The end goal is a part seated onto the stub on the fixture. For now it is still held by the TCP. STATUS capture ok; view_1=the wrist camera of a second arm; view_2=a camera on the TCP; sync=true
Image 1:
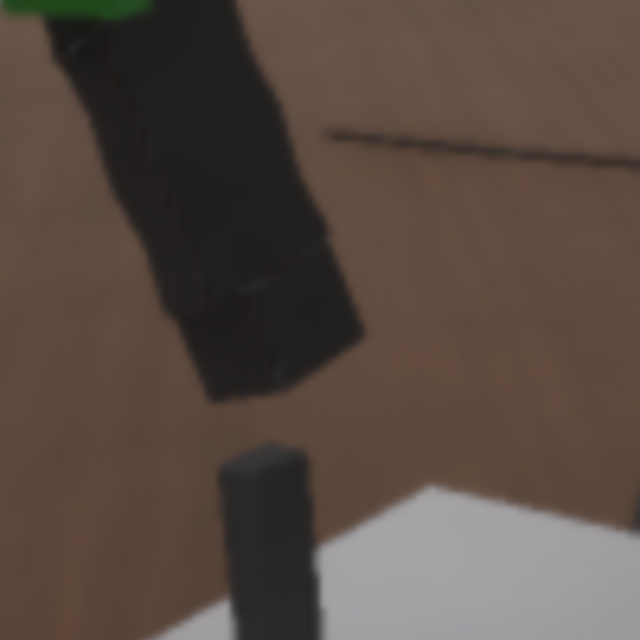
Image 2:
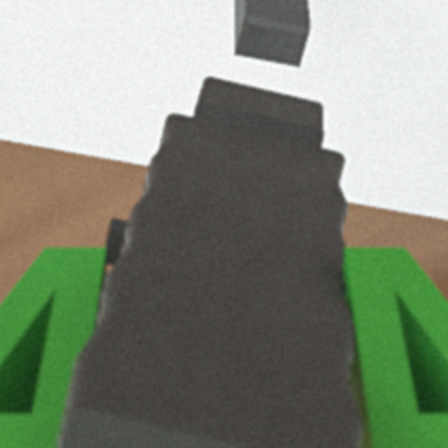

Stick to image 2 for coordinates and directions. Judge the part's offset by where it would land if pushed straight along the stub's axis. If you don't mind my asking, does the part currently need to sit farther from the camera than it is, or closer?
closer
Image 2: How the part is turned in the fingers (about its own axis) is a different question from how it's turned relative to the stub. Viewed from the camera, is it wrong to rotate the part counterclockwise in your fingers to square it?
No
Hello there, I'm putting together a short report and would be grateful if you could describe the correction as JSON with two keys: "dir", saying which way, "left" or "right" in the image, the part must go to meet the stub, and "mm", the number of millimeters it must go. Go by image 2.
{"dir": "right", "mm": 2.4}
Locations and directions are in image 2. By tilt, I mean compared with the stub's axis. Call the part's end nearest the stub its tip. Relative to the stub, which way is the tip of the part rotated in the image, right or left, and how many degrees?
Right, 3 degrees
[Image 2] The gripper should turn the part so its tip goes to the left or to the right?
So the tip goes to the left.
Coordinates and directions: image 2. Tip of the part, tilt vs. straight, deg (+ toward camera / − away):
-18°
